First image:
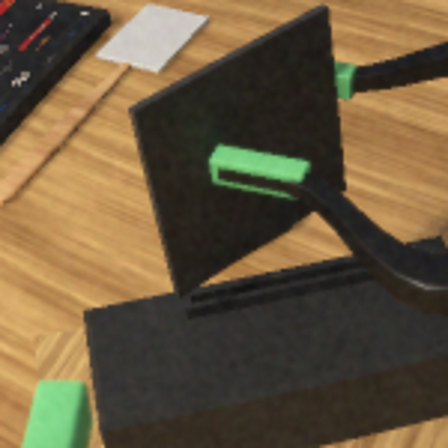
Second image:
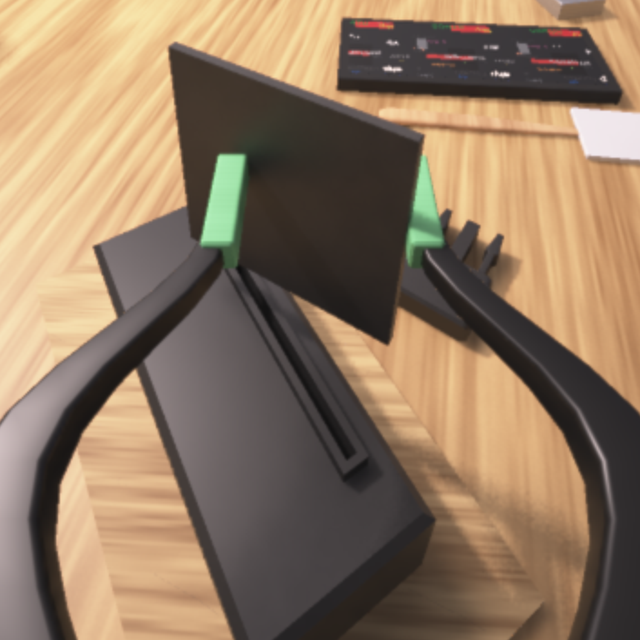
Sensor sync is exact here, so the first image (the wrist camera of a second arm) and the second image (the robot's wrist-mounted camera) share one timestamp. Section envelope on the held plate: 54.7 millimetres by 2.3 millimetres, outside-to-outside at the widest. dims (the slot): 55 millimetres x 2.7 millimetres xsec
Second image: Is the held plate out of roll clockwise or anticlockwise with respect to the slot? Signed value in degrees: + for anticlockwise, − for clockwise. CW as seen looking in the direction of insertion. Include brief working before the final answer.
Across its lower end, its midline runs from (193, 235) to (390, 342)
Matched to the slot, that would run from (233, 208) to (350, 385)
So it's rolled about 27° anticlockwise
Final answer: 27
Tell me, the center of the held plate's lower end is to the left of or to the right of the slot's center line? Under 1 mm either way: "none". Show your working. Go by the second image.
Lower end at (283, 284), slot at (285, 343)
Gap along the axis ≈ 11.9 mm
Pushed straight in, it lands at (285, 313)
Its miss has a component of 1.5 px to the right
Scale that way ≈ 4.19 px/mm
Offset = 1.5 / 4.19 = 0.4 mm
Final answer: none
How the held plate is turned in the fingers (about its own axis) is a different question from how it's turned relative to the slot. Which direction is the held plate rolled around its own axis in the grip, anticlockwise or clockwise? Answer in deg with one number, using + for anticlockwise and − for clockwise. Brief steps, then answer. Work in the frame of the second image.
Across its lower end, its midline runs from (193, 235) to (390, 342)
Square in the fingers, that would run from (166, 281) to (400, 286)
So it's rolled about 31° clockwise
Final answer: -31
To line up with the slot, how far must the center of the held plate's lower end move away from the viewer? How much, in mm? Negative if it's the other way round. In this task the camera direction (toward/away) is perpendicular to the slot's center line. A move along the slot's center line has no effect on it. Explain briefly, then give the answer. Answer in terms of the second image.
The second image: lower end at (283, 284), slot at (285, 343)
The first image: lower end at (263, 240), slot at (295, 277)
Let g be the gap along the axis, d the offset away from the second image's camera, and s the offset to the right in the second image
s ≈ 0.4 mm
In the second image it looks 12.3 mm out along the axis: 0.48 g + 0.88 d = 12.3
In the first image it looks 9.9 mm out along the axis: 0.68 g + 0.21 d + 0.7 s = 9.9
Solving: g = 11.8 mm, d = 7.5 mm
Final answer: -7.5
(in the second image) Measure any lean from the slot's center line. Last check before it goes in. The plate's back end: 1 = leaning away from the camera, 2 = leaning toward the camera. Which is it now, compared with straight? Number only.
1
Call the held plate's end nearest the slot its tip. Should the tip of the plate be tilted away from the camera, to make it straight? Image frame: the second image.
Yes
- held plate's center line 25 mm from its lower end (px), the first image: (251, 164)
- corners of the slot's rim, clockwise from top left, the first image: (190, 295), (395, 252), (398, 259), (192, 303)
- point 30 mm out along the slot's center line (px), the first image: (288, 192)
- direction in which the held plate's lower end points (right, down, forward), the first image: [0.11, 0.75, 0.65]
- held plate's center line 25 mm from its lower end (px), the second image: (283, 207)
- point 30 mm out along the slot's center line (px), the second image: (281, 264)
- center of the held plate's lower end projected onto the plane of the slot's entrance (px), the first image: (267, 272)
